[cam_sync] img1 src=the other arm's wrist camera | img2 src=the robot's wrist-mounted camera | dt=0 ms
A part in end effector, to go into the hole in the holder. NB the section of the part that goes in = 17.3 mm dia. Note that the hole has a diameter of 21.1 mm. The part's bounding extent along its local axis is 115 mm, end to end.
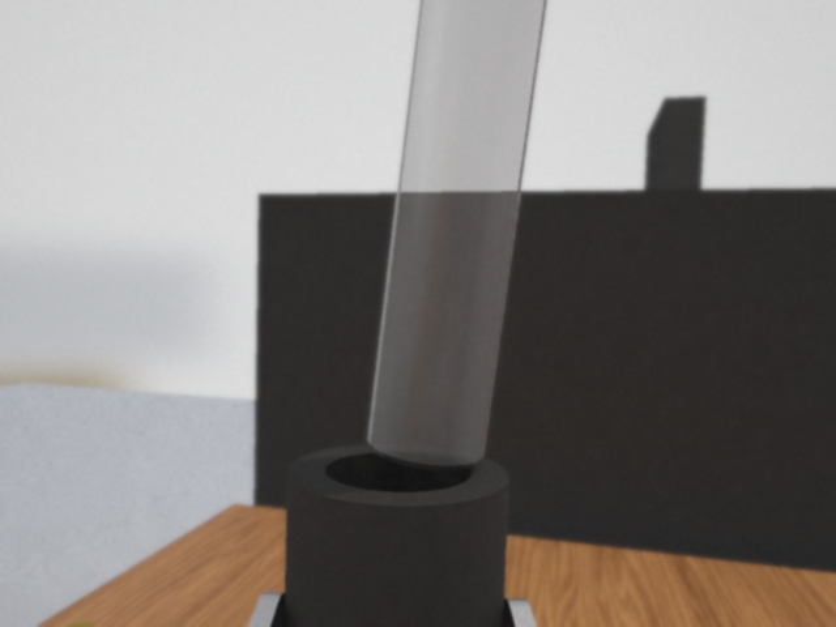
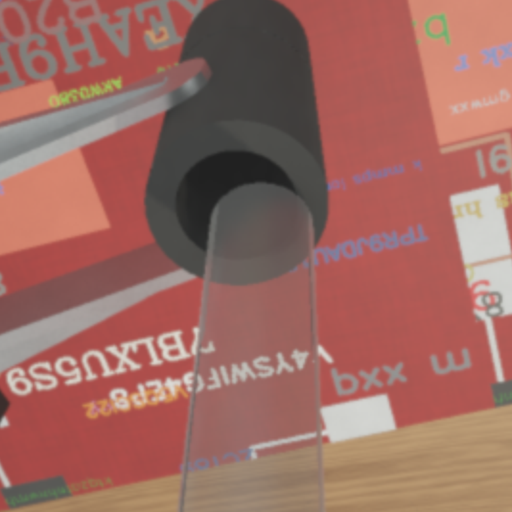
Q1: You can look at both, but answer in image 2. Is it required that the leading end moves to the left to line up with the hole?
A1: yes
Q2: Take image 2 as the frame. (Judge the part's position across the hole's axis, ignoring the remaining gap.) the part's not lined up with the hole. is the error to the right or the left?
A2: to the right
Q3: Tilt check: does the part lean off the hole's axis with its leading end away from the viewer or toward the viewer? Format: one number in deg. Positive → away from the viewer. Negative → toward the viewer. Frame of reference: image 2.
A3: -6
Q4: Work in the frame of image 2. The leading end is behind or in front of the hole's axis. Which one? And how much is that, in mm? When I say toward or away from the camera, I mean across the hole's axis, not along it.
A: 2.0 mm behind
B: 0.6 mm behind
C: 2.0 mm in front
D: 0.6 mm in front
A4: A
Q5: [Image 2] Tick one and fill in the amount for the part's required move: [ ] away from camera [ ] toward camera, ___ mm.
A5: Toward camera, 2.0 mm
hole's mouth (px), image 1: (398, 469)
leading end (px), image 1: (424, 451)
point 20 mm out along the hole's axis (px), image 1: (402, 331)
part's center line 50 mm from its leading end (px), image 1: (469, 107)
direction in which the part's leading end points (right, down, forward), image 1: [-0.12, 0.99, 0.12]
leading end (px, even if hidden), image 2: (261, 223)
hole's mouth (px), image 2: (236, 206)
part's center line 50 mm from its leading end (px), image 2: (253, 447)
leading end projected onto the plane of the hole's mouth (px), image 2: (261, 217)
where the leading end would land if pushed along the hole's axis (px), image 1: (424, 465)
